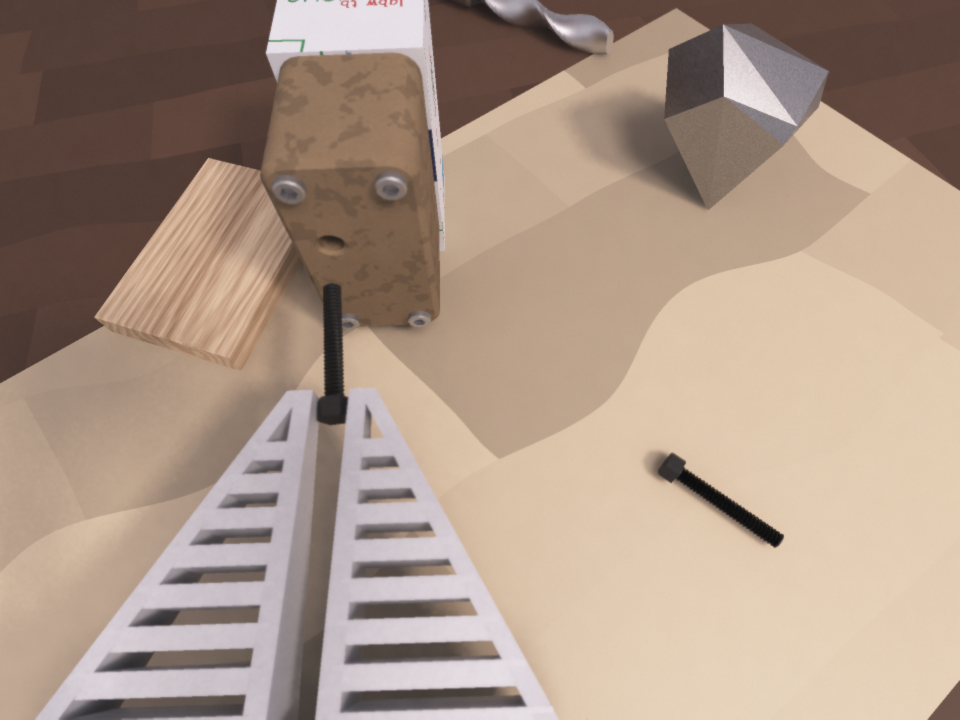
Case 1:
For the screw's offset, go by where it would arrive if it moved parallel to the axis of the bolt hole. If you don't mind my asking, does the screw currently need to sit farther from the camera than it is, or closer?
closer
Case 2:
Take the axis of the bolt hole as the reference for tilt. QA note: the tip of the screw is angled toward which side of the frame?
Left
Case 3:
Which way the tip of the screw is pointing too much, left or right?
It points too much to the left.
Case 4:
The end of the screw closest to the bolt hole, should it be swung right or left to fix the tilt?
It should be swung right.
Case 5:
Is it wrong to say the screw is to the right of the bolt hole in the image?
No
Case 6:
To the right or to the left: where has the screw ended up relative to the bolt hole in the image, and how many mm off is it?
To the right, 1.1 mm
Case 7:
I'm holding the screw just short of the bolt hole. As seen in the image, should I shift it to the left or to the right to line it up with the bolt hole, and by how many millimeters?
To the left, 1.1 mm
